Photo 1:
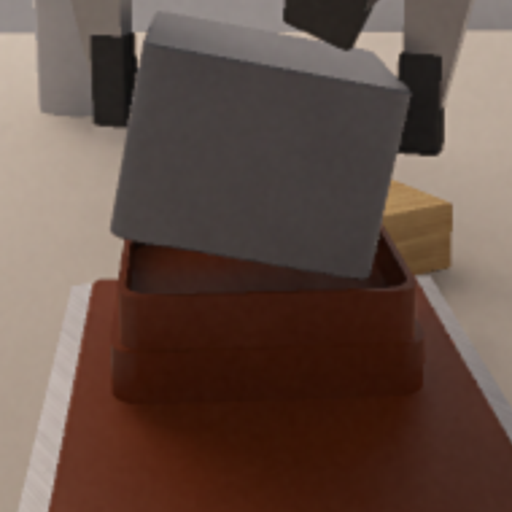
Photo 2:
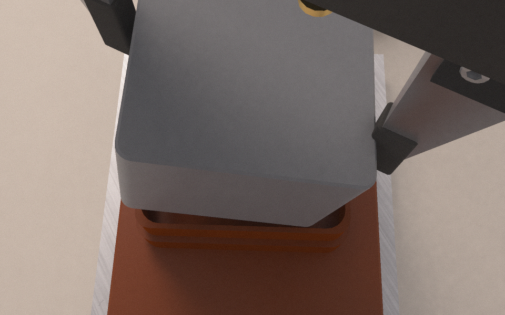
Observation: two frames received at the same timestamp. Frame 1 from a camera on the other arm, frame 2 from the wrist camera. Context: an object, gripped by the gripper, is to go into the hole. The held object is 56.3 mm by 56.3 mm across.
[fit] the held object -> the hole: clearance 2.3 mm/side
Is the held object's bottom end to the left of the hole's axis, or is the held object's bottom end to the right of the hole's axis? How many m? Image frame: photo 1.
left, 0.005 m

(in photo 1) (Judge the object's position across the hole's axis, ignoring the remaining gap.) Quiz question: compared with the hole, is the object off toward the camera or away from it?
Toward it

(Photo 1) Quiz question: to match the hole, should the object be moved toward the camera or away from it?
Away from it

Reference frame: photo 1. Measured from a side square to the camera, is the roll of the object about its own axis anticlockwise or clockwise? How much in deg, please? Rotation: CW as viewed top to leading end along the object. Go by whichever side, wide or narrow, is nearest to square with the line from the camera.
anticlockwise, 5°

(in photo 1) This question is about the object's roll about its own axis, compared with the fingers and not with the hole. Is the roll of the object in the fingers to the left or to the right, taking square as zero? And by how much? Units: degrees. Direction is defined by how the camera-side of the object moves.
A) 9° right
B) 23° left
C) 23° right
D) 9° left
C

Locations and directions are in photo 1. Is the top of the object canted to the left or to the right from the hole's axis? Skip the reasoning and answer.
right

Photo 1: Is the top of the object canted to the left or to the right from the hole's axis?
right

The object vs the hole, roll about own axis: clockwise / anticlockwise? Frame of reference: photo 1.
clockwise
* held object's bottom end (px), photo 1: (236, 219)
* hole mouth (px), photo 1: (258, 242)
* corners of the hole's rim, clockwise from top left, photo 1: (134, 205), (364, 200), (412, 287), (124, 294)
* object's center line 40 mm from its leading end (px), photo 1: (270, 53)
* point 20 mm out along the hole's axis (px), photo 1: (258, 160)
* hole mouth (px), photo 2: (246, 130)
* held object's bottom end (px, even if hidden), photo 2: (228, 126)
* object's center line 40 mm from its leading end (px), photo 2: (257, 60)
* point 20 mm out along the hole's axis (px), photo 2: (246, 102)
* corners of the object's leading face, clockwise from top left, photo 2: (147, 33), (317, 61), (314, 226), (121, 205)
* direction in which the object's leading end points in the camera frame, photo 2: [-0.21, 0.33, 0.92]
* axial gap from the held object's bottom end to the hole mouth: 0.006 m
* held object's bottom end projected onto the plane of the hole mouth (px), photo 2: (229, 134)
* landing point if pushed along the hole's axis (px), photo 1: (237, 245)

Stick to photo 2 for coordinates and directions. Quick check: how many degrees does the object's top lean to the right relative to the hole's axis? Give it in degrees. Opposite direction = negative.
11

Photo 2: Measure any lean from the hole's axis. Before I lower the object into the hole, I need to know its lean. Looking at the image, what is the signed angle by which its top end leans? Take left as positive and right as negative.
-11°
